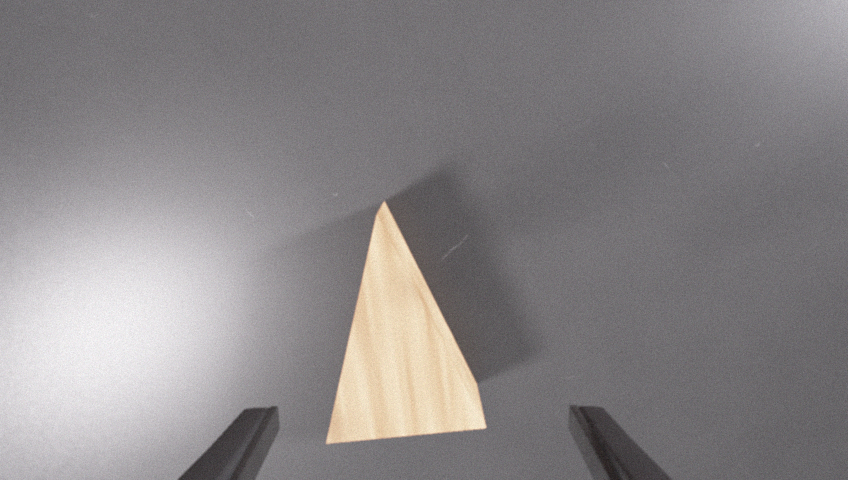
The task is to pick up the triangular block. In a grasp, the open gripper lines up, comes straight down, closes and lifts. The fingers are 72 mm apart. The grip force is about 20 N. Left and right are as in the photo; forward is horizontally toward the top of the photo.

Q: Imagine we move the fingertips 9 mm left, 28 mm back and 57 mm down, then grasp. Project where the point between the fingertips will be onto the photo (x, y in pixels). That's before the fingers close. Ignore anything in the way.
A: (400, 394)

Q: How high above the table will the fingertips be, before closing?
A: 13 mm

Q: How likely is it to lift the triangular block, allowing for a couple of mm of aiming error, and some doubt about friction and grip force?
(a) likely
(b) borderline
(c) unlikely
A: a

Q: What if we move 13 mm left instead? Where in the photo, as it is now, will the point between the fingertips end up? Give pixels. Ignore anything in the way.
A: (372, 416)

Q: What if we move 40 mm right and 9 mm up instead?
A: (598, 439)
